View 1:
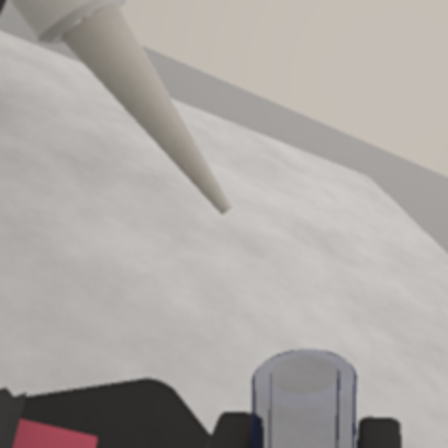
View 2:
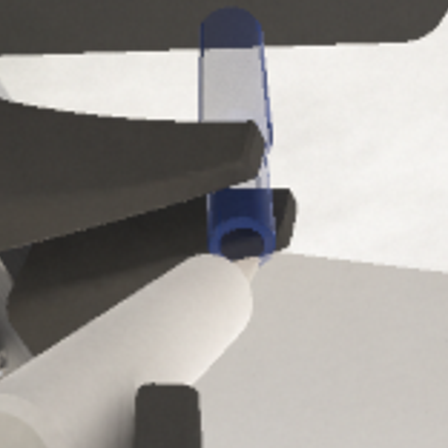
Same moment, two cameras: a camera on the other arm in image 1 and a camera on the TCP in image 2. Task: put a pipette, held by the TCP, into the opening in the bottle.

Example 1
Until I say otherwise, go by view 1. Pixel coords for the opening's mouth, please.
(304, 373)

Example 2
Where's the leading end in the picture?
(226, 210)

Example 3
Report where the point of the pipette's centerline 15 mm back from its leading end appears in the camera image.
(154, 111)

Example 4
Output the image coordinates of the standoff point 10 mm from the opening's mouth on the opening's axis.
(305, 293)

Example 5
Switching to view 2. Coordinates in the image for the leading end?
(254, 261)

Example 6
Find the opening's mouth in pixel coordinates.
(241, 245)

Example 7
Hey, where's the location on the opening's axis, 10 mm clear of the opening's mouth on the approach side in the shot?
(244, 285)

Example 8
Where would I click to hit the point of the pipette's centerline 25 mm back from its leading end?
(216, 293)

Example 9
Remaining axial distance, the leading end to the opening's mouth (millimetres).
17.6 mm

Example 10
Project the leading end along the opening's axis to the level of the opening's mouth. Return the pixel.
(250, 191)

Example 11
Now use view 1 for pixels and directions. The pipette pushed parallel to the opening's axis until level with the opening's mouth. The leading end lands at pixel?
(226, 345)

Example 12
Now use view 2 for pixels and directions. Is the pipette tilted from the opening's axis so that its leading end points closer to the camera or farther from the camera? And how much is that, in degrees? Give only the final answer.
33 degrees farther

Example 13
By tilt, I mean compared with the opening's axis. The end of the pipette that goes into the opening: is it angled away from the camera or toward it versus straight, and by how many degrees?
Away from the camera, 33°

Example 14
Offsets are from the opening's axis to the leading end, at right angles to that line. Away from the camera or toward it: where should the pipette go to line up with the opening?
Away from it

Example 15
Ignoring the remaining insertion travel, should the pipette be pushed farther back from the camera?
Yes.

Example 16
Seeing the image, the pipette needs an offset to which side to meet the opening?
The left

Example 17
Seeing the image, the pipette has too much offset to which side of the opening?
The right

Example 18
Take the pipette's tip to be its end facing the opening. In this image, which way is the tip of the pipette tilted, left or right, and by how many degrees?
Right, 13 degrees

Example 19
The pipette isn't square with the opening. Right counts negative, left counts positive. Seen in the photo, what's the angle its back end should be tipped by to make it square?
-13°
